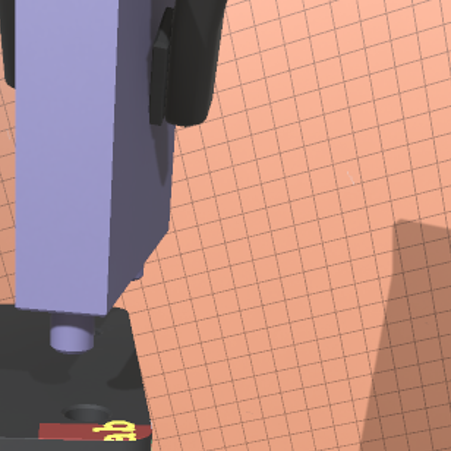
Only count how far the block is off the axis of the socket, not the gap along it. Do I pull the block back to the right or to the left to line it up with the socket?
left
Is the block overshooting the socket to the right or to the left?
right
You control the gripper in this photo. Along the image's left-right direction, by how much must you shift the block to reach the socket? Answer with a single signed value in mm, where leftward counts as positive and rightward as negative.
+2.6 mm
